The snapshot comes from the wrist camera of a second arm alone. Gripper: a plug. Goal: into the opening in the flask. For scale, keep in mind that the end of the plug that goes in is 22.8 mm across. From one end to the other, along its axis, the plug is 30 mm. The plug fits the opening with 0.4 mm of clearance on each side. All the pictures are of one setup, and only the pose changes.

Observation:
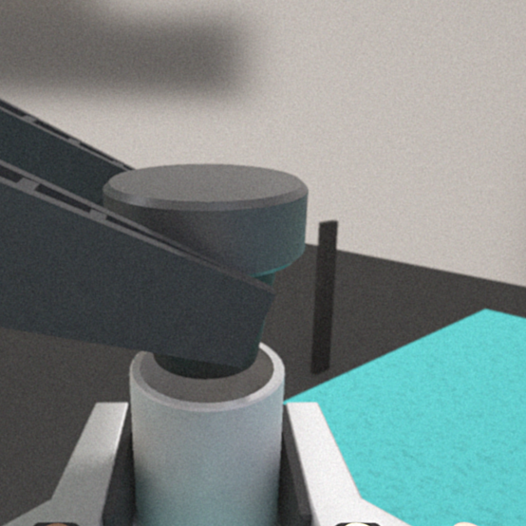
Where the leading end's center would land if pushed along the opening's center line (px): x=205, y=365

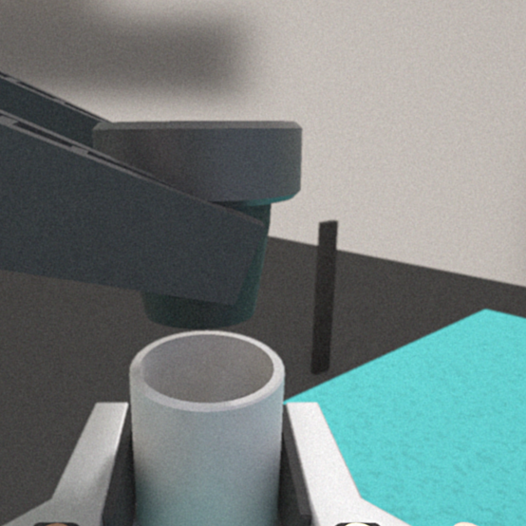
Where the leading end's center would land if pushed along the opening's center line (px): x=199, y=371

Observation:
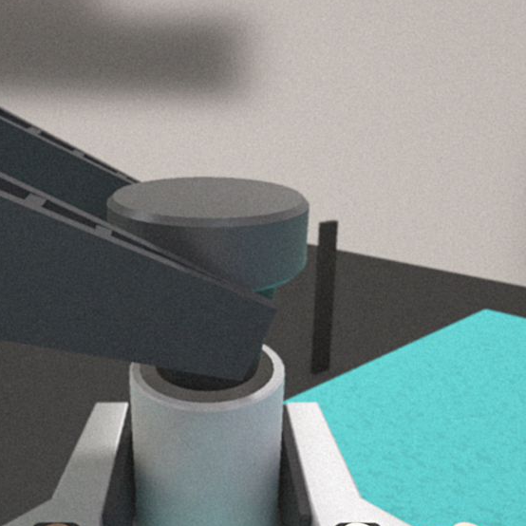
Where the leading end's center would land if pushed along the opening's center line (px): x=206, y=364

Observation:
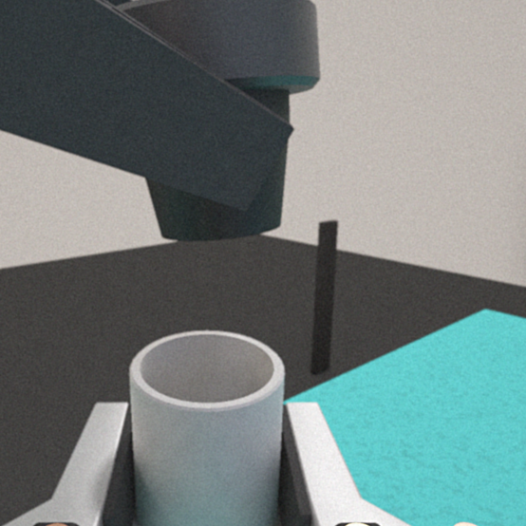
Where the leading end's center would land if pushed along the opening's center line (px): x=219, y=381

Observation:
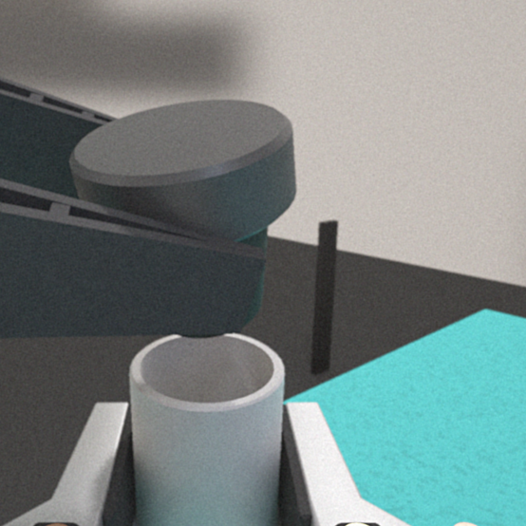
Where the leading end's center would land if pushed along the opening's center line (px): x=208, y=364

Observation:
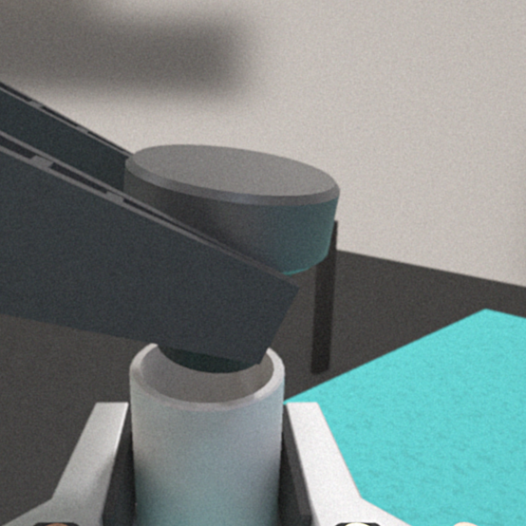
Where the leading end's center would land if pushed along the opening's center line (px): x=209, y=372

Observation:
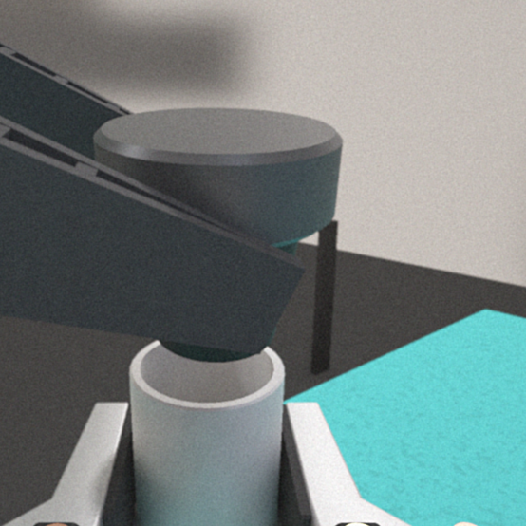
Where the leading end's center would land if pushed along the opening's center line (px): x=214, y=397

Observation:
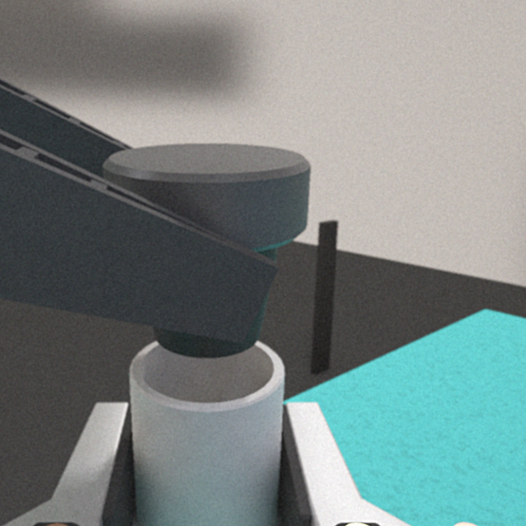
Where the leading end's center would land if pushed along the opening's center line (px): x=206, y=364
